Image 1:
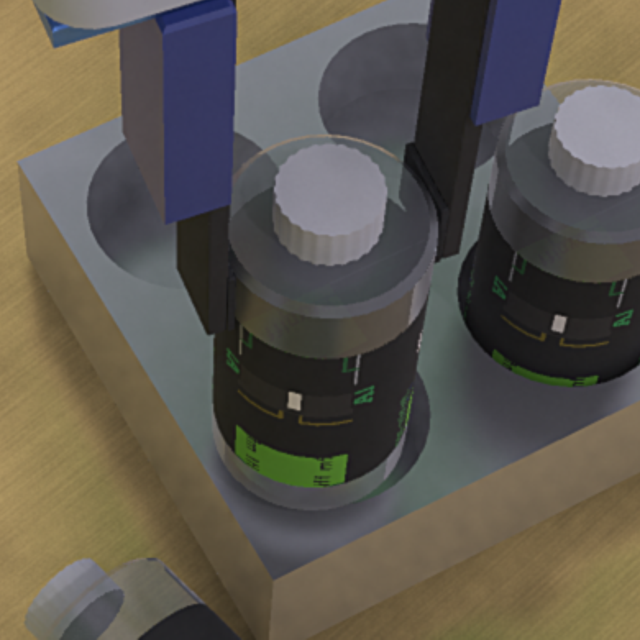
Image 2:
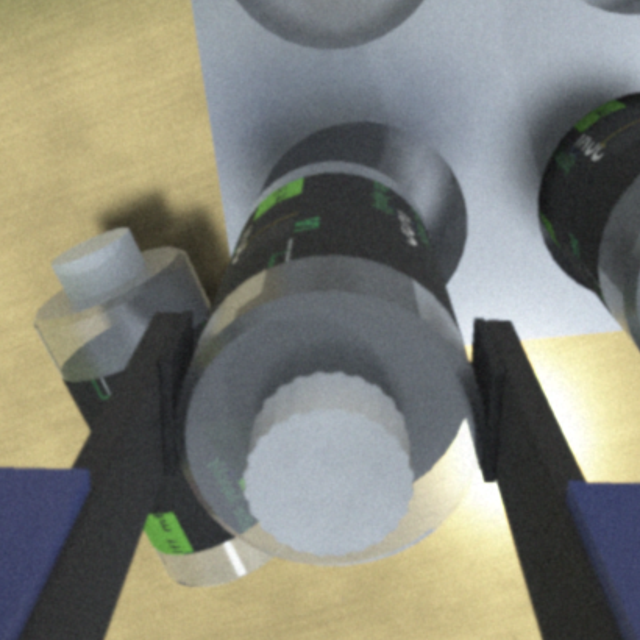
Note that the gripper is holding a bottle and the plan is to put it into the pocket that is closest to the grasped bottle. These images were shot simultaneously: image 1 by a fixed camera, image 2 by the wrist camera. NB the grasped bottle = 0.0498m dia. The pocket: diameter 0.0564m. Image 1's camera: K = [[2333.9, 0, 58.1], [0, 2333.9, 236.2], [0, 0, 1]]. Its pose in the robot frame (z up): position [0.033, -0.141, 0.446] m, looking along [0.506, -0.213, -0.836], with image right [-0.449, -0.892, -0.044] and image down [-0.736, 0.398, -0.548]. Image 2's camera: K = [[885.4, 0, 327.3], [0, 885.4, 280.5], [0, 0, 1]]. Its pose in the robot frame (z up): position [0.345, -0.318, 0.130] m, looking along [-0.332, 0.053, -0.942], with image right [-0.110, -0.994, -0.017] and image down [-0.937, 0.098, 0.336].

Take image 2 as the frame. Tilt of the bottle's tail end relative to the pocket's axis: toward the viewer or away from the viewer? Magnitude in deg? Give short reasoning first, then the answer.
Leading end at x=335, y=253
50 mm back along its center line: x=333, y=326
If it were straight, that would be at x=333, y=326
The difference has a component of 0.0 px toward the viewer
At about 4.43 px/mm, that's 0.0 / 4.43 = 0.0 mm
Its tail end leans asin(0.0 / 50) = 0° that way
Final answer: 0°

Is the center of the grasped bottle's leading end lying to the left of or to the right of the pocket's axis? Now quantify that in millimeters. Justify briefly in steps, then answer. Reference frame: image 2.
Leading end at x=335, y=253, pocket at x=361, y=228
Gap along the axis ≈ 4.5 mm
Pushed straight in, it lands at x=335, y=248
Its miss has a component of 26.1 px to the left
Scale that way ≈ 3.76 px/mm
Offset = 26.1 / 3.76 = 6.9 mm
Final answer: left, 6.9 mm

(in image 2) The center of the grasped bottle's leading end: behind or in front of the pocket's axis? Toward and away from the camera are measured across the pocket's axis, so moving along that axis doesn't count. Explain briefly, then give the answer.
Image 2: leading end at x=335, y=253, pocket at x=361, y=228
Image 1: leading end at x=308, y=427, pocket at x=322, y=410
Let g be the gap along the axis, d the offset away from image 2's camera, and s the offset to the right in image 2
s ≈ -6.9 mm
In image 2 it looks 6.0 mm out along the axis: 0.28 g + 0.96 d + 0.05 s = 6.0
In image 1 it looks -4.9 mm out along the axis: 0.49 g - 0.75 d + 0.44 s = -4.9
Solving: g = 4.4 mm, d = 5.3 mm
Final answer: behind
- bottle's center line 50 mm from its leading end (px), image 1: x=317, y=328
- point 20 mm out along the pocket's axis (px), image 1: x=326, y=372
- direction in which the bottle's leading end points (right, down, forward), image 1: [0.04, 0.55, 0.84]
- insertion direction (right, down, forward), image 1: [0.04, 0.55, 0.84]
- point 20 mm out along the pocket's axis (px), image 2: x=362, y=251
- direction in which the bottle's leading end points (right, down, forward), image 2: [0.02, -0.34, 0.94]
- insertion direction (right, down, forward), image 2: [0.02, -0.34, 0.94]
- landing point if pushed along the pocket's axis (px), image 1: x=307, y=435

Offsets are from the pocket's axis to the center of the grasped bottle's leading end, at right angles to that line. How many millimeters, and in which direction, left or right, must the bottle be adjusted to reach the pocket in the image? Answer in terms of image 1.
3.3 mm, right

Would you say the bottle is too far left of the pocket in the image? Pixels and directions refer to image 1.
Yes

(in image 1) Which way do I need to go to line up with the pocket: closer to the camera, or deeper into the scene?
Deeper into the scene.

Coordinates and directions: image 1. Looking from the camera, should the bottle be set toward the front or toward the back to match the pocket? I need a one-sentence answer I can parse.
It should be set toward the back.

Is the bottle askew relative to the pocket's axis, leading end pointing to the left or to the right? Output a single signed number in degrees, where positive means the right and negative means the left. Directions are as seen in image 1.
0
